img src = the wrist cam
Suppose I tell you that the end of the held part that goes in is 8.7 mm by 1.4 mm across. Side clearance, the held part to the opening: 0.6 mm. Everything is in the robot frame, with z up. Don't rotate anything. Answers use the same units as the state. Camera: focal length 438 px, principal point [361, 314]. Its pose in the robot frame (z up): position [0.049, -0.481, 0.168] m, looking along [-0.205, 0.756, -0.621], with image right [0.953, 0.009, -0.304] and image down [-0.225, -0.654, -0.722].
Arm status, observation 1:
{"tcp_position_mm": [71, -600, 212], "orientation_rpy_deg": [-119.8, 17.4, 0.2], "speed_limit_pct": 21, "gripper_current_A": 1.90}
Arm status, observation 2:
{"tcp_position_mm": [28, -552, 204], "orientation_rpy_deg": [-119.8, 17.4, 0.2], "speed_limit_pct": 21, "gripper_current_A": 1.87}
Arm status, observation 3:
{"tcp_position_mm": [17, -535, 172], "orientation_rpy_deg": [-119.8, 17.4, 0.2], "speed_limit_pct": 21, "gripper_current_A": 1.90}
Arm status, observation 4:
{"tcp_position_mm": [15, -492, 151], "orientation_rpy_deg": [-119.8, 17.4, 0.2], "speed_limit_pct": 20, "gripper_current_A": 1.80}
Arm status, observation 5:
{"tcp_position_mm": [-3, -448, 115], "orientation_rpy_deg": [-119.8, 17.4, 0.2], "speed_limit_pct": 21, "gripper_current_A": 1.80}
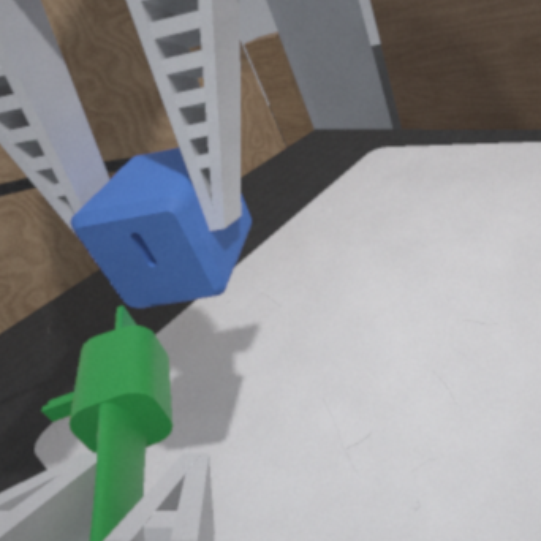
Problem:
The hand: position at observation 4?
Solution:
[15, -492, 151]
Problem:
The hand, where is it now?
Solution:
[-3, -448, 115]
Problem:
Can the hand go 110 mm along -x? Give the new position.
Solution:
[-113, -448, 115]
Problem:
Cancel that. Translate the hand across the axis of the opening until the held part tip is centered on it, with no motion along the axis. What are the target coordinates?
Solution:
[-2, -448, 122]
